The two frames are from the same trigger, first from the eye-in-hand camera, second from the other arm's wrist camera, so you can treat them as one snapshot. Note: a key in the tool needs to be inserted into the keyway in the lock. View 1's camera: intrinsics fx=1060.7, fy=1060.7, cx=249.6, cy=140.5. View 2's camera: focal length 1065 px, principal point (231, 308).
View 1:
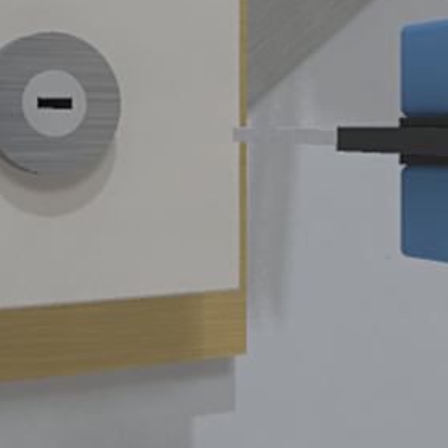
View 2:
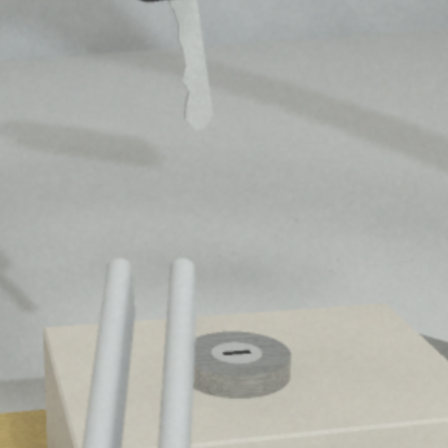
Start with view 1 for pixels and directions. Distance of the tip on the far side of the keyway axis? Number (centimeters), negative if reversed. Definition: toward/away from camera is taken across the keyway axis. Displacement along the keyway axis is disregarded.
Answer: 0.9
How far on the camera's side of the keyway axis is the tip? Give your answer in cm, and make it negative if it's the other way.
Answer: -0.9
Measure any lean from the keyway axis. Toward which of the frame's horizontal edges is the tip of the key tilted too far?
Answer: Toward the top edge
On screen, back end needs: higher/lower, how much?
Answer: Higher, 2°
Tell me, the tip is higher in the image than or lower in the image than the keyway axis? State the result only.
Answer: Lower
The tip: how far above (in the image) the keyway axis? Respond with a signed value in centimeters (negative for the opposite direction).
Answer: -0.7
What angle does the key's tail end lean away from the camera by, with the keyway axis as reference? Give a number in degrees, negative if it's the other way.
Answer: 9
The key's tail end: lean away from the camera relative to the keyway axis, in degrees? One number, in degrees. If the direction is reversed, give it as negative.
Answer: 9
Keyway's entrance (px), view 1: (54, 103)
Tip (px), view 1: (239, 134)
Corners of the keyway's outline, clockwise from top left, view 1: (36, 97), (72, 97), (72, 109), (36, 108)
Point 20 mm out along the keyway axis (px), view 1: (92, 99)
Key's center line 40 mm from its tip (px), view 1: (437, 139)
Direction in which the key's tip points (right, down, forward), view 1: [-0.63, -0.02, 0.78]
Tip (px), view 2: (199, 128)
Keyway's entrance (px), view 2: (236, 352)
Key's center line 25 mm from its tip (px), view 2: (184, 23)
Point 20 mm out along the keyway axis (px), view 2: (239, 280)
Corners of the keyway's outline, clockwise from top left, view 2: (221, 352), (249, 349), (251, 353), (224, 355)
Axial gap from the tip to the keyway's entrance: 5.7 cm
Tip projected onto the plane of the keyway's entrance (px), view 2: (194, 345)
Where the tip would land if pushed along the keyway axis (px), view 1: (100, 135)
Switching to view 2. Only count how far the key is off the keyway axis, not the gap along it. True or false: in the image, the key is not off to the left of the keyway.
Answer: False
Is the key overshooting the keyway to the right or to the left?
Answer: left
